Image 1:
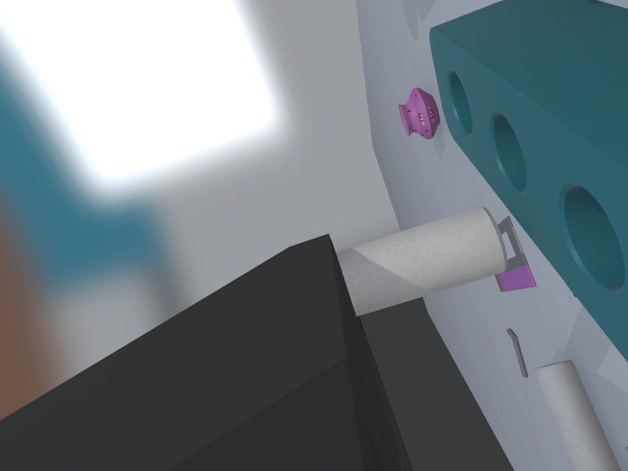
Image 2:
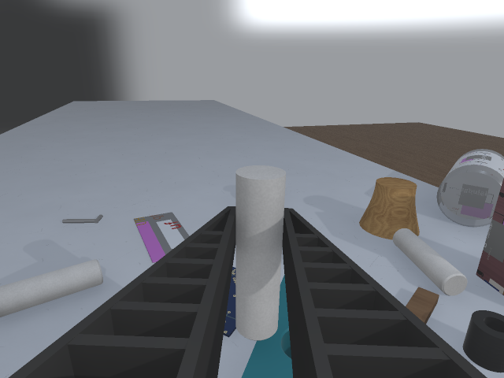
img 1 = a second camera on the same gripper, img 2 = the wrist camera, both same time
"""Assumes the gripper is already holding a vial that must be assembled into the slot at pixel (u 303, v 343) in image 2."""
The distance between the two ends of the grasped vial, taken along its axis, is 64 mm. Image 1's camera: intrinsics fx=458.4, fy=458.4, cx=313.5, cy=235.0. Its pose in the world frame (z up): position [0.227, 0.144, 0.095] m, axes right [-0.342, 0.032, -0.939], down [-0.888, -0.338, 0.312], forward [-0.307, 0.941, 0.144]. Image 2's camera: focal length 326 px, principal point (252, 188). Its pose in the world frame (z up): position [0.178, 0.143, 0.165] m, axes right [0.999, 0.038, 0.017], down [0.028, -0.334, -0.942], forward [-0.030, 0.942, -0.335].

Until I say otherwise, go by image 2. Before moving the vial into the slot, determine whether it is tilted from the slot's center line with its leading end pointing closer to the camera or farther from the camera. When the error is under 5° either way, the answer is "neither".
neither

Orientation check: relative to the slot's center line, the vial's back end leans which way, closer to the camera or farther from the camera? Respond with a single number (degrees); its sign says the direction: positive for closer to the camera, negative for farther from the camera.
0

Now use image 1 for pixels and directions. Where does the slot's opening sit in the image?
(507, 154)

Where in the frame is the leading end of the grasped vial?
(494, 237)

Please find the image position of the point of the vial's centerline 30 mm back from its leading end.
(373, 275)

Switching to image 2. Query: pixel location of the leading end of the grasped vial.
(256, 326)

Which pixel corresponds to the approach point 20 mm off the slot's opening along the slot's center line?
(307, 301)

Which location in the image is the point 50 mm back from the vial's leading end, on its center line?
(259, 210)

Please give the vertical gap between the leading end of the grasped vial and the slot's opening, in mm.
7 mm

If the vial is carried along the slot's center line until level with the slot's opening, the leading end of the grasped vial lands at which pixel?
(256, 339)

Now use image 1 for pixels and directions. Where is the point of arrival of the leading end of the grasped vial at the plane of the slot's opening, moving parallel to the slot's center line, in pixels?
(522, 229)
